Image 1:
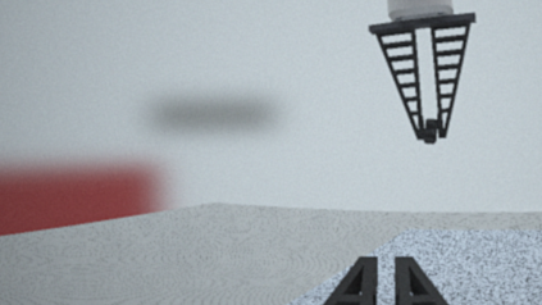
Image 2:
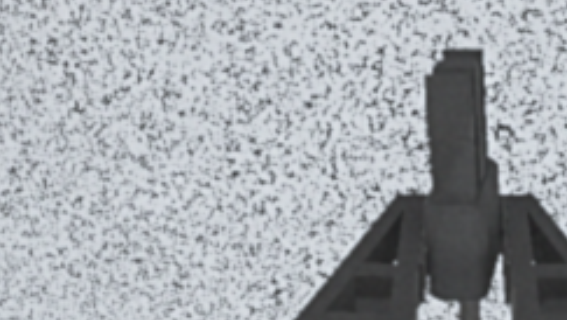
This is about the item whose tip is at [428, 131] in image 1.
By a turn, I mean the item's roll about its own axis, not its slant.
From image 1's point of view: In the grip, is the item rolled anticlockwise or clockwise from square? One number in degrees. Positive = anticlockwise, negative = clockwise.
-10
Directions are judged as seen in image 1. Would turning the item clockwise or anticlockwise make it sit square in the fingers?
anticlockwise
